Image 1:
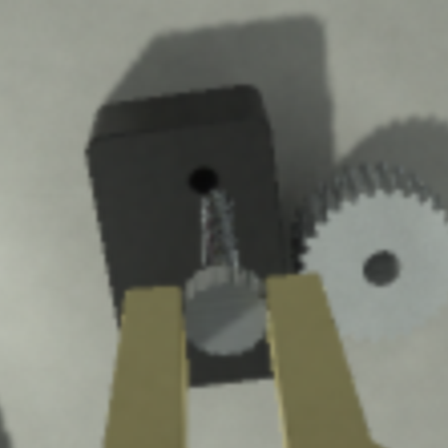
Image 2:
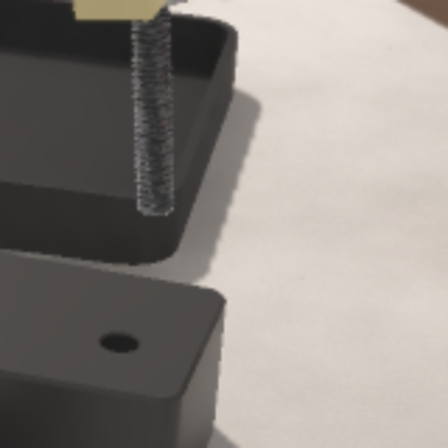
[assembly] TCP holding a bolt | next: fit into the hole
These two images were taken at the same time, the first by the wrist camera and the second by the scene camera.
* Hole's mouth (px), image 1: [203, 181]
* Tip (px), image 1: [216, 203]
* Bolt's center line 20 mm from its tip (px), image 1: [220, 255]
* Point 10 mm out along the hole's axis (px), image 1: [204, 197]
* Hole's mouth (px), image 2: [119, 342]
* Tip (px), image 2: [155, 208]
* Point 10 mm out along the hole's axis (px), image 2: [123, 288]
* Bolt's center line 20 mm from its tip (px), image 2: [152, 87]
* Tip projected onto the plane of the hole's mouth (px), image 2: [145, 354]
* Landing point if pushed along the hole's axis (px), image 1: [212, 159]
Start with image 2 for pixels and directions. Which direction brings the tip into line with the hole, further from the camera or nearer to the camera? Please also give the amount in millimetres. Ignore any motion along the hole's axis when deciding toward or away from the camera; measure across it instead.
3.6 mm further
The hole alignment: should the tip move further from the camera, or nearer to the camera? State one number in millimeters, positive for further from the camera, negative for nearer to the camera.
+3.6
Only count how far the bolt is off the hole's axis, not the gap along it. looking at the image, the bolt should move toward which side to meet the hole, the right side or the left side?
the left side
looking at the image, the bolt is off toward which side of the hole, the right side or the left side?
the right side
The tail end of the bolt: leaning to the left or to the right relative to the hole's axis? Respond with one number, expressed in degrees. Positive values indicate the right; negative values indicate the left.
-5.4
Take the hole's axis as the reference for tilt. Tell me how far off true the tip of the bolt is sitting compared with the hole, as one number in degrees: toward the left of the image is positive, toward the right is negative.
-5.4°
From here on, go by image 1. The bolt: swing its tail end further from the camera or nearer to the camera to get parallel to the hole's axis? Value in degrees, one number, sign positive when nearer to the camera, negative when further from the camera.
+5.6
